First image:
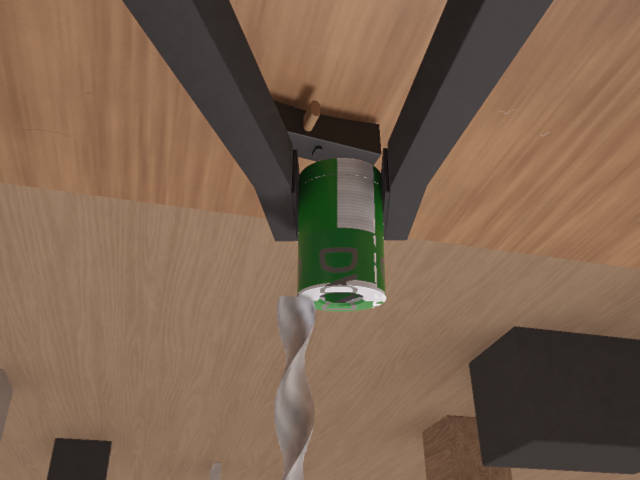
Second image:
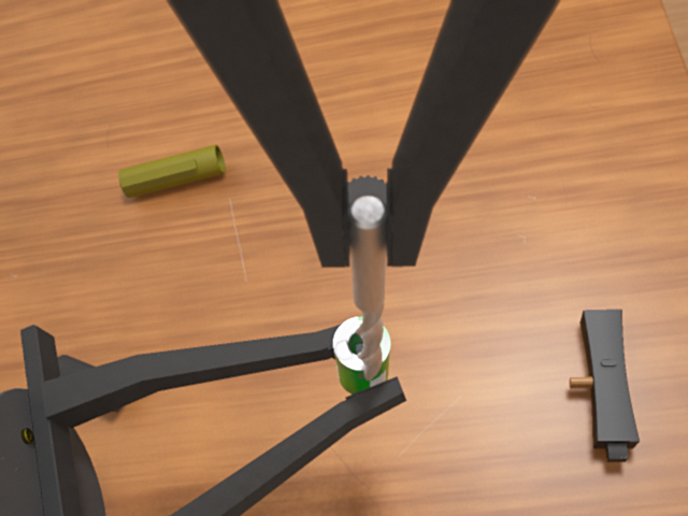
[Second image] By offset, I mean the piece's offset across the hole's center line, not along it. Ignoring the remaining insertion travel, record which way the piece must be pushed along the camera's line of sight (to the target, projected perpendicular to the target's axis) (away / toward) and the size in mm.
Away, 8 mm
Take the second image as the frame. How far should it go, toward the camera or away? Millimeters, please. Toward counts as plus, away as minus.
-8 mm
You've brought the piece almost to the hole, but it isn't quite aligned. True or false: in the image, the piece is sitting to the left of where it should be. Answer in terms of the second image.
False
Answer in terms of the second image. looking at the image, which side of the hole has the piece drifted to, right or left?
right
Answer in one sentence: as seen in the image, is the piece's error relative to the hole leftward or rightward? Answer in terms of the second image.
Its error is rightward.
